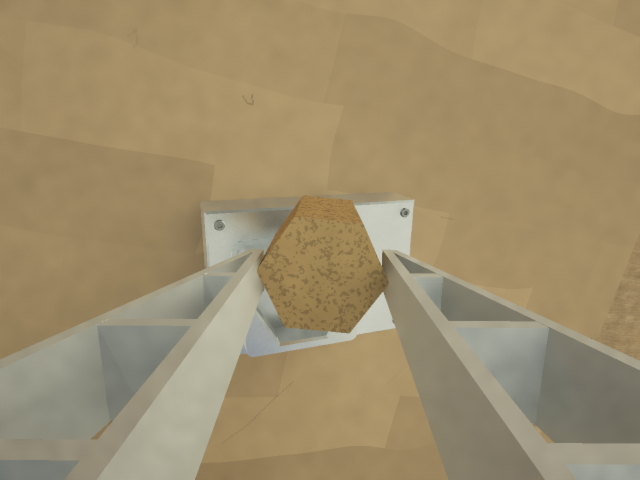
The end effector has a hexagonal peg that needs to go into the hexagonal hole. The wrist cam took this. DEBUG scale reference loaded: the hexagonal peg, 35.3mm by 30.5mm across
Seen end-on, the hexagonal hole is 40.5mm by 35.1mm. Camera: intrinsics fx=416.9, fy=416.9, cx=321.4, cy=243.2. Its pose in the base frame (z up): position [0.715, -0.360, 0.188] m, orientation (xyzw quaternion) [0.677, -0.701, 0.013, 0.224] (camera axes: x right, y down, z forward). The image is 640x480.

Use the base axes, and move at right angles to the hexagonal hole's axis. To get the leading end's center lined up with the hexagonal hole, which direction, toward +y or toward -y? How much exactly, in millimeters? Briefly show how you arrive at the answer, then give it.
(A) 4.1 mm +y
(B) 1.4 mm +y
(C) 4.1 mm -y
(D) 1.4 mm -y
Move to the right ≈ -4.7 mm, along [0.02, -1.00, 0.00]
Move toward the bottom of the picture ≈ 29.1 mm, along [-1.00, -0.02, 0.00]
y: -4.7 × -1.0 + 29.1 × -0.02 = 4.1 mm
Final answer: A
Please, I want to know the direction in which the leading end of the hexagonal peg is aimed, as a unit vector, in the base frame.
[-0.06, -0.34, -0.94]
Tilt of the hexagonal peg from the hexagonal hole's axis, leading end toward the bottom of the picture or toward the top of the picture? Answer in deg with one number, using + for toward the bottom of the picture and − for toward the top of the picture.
4
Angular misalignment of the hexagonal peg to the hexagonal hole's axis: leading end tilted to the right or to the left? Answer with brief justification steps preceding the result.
Leading end at (323, 238)
30 mm back along its center line: (323, 261)
If it were straight, that would be at (356, 265)
The difference has a component of 31.2 px to the left
At about 3.1 px/mm, that's 31.2 / 3.1 = 10.1 mm
Its rear end leans asin(10.1 / 30) = 20° that way, so its leading end points to the right
Final answer: right
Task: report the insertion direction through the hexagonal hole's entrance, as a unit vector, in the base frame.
[0.00, 0.00, -1.00]
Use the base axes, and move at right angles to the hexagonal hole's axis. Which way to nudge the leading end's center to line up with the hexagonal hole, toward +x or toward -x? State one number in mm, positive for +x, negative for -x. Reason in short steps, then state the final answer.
Move to the right ≈ -4.7 mm, along [0.02, -1.00, 0.00]
Move toward the bottom of the picture ≈ 29.1 mm, along [-1.00, -0.02, 0.00]
x: -4.7 × 0.02 + 29.1 × -1.0 = -29.2 mm
Final answer: -29.2
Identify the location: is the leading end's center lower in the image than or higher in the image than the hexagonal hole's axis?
higher
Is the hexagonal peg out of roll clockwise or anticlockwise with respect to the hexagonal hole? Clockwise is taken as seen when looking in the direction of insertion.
clockwise
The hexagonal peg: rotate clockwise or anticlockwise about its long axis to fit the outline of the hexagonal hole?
anticlockwise
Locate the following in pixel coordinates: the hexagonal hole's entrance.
(304, 301)
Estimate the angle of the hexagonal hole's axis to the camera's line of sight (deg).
30°
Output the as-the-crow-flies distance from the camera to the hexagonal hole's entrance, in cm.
17.2 cm
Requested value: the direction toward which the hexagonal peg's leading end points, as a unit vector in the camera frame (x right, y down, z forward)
[0.00, -0.23, 0.97]
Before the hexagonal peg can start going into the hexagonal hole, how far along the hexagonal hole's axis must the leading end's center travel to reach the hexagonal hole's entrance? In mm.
9.5 mm
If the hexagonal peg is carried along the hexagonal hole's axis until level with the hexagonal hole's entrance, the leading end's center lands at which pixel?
(315, 232)
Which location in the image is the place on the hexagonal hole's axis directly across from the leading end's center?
(311, 312)
